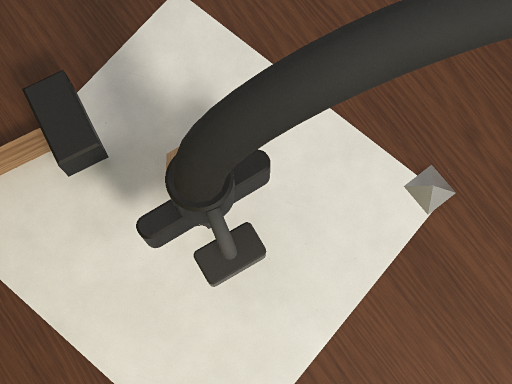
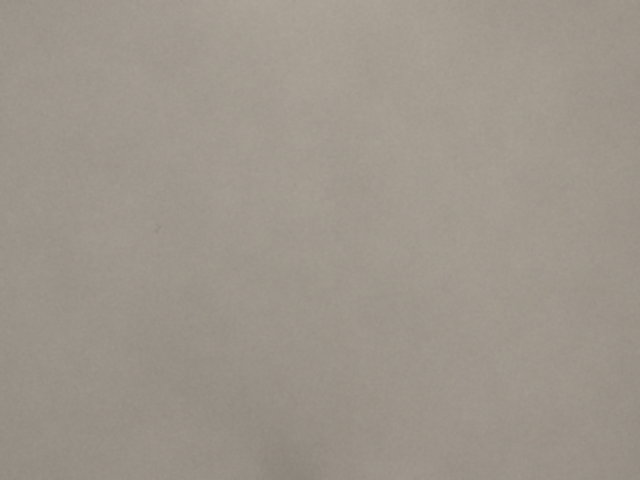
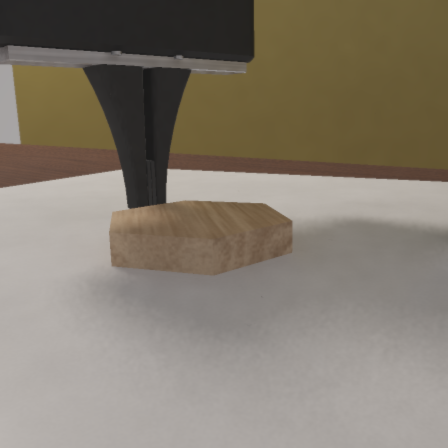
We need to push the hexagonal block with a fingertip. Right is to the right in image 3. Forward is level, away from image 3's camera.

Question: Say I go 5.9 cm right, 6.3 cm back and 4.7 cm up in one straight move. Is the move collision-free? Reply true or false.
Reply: true
